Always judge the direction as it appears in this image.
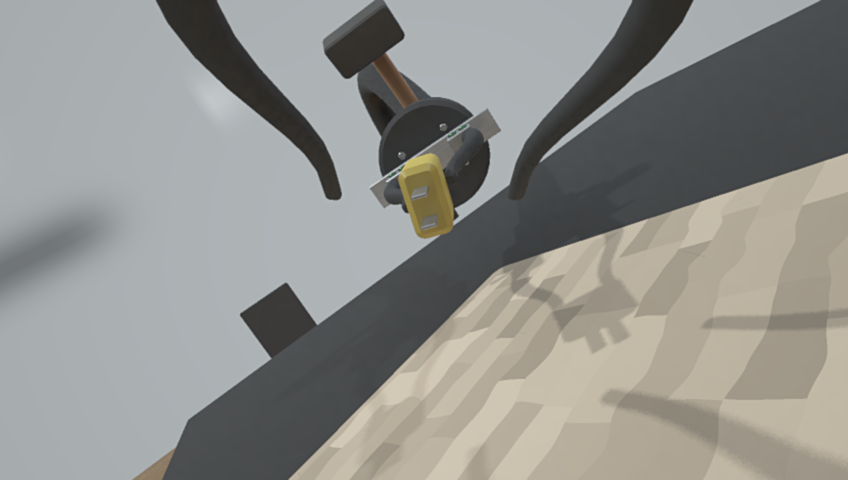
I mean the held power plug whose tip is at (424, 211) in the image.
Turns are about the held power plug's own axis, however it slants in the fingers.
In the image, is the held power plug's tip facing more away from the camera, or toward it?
Toward
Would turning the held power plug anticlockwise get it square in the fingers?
Yes
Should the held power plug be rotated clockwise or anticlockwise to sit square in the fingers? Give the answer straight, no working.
Anticlockwise
